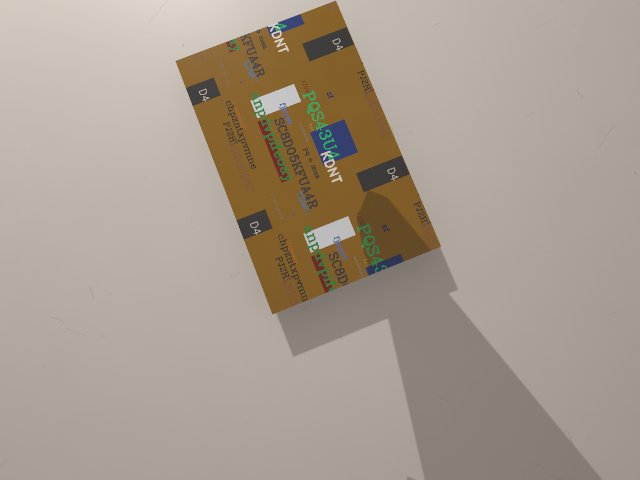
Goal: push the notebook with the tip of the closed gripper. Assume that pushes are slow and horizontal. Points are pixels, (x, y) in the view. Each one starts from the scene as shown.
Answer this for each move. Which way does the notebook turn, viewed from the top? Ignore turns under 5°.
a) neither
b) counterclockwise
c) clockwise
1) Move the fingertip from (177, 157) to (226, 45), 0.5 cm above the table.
c
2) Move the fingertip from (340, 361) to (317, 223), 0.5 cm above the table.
a
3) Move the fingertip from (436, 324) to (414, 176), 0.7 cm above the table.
b
